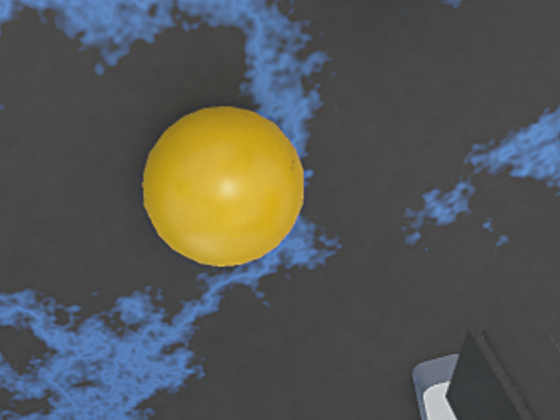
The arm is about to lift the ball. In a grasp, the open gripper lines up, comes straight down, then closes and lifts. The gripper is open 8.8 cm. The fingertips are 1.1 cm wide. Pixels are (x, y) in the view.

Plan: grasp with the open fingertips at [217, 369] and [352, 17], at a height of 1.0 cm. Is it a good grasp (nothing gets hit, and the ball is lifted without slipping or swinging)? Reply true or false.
false
